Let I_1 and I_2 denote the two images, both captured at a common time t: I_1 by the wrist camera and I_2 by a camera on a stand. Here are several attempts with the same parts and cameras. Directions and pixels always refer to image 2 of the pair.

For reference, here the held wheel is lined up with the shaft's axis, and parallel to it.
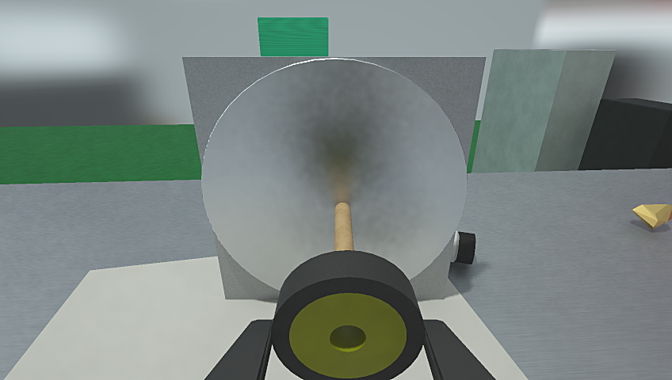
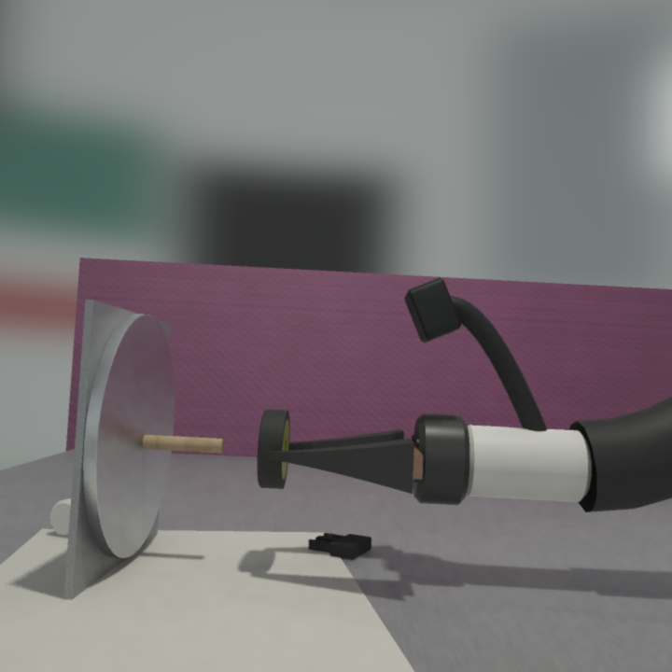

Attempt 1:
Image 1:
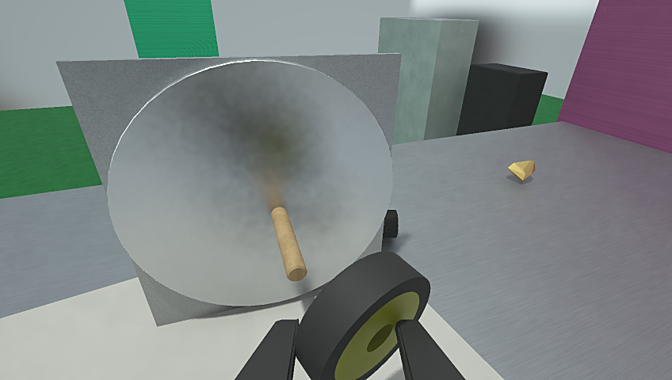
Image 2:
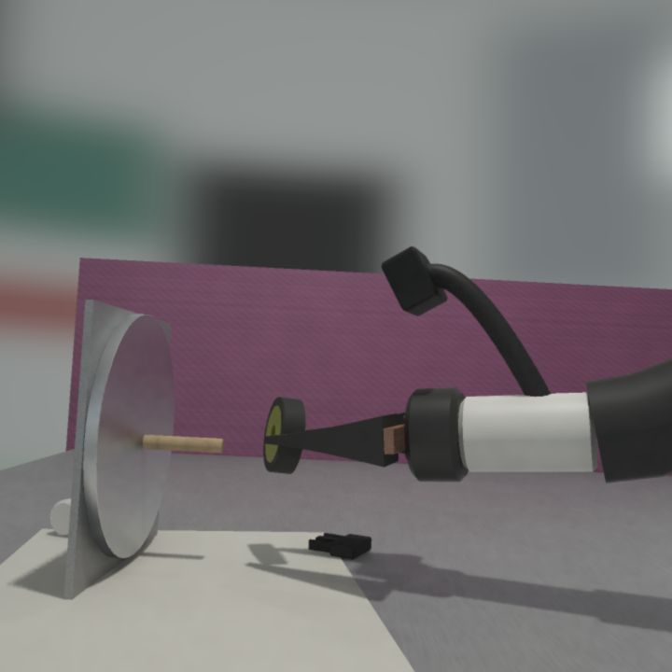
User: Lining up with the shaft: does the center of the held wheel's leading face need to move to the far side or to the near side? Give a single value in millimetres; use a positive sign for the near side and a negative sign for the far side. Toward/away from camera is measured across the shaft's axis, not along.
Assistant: 13.1
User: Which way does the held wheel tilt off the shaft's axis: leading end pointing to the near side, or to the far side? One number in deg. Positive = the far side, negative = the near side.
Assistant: -20.8
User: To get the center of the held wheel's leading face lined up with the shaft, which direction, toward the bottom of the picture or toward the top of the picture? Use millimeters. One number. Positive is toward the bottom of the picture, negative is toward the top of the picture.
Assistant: 9.5
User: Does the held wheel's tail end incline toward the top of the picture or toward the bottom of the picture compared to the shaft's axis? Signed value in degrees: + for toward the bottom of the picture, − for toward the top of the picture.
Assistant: 3.9
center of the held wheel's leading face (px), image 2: [272, 433]
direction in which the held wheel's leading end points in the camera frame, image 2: [-0.94, -0.17, -0.31]
